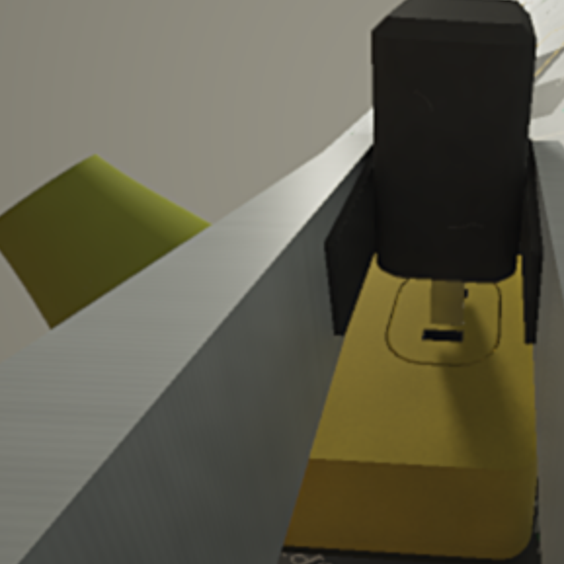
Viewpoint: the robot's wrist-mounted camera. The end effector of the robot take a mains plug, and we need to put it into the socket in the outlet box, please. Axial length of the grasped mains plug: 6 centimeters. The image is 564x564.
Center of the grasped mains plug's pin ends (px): x=449, y=302
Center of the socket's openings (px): x=446, y=312
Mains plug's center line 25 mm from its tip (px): x=453, y=193
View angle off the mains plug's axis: 50.8°
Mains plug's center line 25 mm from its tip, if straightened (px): x=450, y=194
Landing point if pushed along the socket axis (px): x=449, y=309
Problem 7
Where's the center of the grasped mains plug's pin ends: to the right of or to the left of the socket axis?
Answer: Right
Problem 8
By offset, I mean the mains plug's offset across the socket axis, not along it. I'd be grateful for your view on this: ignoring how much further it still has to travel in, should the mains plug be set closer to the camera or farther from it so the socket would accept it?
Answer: closer
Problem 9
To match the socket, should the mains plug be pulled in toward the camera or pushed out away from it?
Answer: Pulled in
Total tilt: 1.4°
